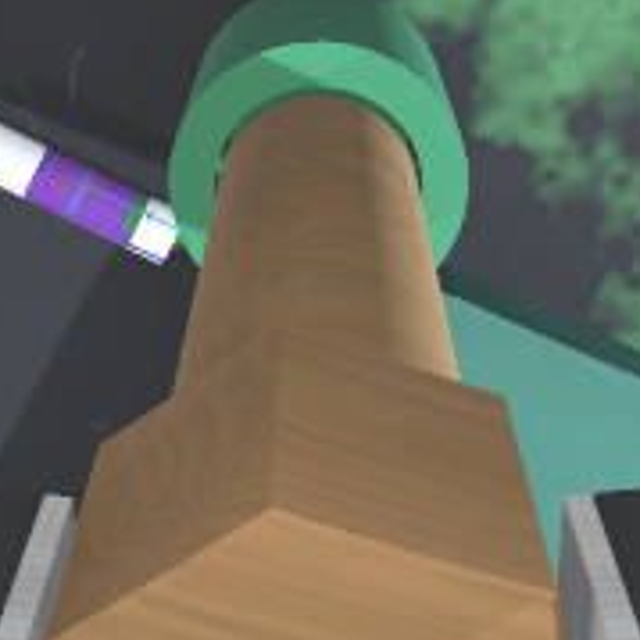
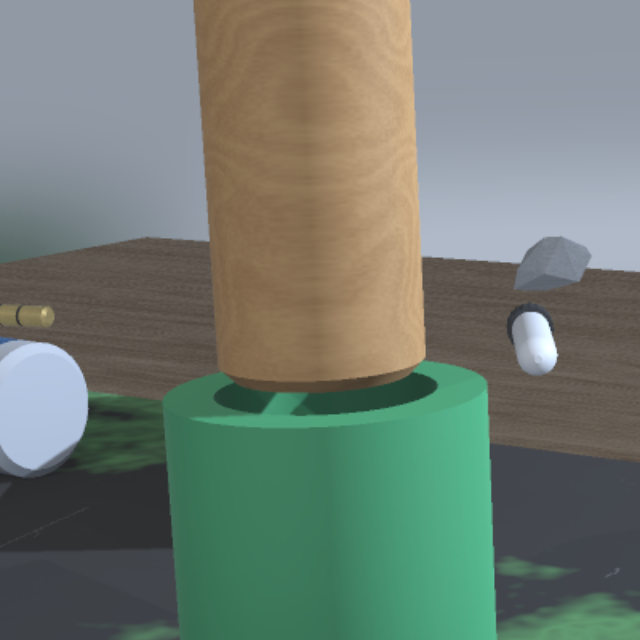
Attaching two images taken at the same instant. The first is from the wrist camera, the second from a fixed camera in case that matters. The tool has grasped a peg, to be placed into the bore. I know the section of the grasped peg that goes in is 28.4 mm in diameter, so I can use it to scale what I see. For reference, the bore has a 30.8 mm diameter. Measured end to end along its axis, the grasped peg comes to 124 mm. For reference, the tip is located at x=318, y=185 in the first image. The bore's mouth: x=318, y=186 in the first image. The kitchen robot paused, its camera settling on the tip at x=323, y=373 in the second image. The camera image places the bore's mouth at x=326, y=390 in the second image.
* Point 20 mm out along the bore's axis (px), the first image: x=318, y=232
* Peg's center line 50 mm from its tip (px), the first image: x=317, y=320
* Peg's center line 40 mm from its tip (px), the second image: x=306, y=81
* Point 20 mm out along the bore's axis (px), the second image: x=318, y=246
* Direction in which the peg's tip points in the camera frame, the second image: [0.02, 0.98, 0.21]
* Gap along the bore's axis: 2.1 mm
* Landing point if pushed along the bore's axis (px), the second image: x=324, y=389
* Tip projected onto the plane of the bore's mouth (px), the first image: x=318, y=181

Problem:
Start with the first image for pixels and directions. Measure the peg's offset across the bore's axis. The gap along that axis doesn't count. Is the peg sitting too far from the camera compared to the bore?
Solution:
No

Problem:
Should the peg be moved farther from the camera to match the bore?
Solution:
Yes
